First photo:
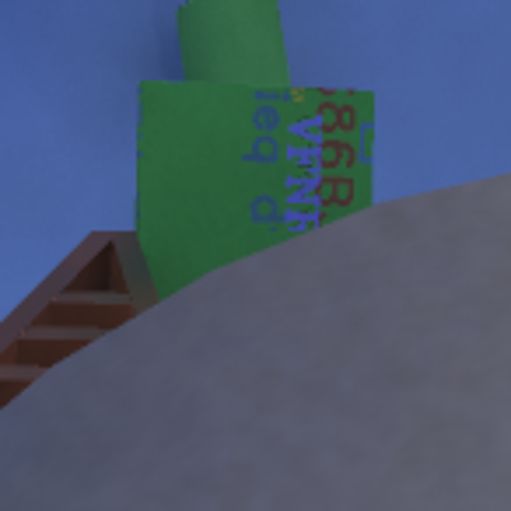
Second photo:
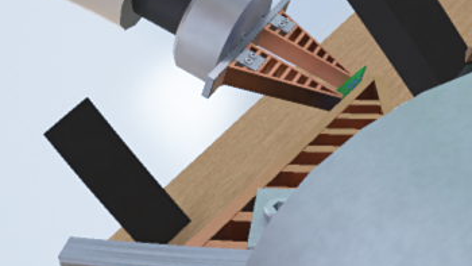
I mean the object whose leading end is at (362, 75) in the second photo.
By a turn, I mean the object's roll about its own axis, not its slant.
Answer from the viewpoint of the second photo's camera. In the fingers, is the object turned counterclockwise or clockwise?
counterclockwise
